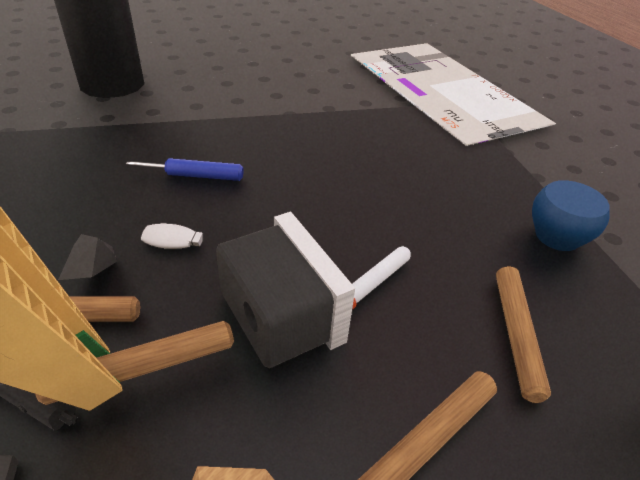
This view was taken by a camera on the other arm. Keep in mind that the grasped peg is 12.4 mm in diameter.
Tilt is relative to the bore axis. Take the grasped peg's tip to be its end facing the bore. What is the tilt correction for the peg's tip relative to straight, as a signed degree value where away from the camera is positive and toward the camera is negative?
+5°
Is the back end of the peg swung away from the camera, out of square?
Yes
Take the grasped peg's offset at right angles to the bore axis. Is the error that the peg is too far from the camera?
Yes
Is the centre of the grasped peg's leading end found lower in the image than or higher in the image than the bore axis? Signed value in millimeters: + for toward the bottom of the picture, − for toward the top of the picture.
3.4
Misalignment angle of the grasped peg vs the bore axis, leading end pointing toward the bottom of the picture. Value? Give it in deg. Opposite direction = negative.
6
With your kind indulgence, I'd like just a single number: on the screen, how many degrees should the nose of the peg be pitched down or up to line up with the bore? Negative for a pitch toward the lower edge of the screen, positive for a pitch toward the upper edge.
+6°
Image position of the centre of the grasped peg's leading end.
(231, 332)
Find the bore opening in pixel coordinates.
(250, 316)
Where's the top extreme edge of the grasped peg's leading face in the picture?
(228, 323)
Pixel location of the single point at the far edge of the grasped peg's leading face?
(230, 333)
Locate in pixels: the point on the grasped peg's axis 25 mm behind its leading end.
(175, 349)
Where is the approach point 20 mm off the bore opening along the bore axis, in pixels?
(208, 333)
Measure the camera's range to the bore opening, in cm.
22.9 cm
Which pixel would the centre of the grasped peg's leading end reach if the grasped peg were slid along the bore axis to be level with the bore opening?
(251, 324)
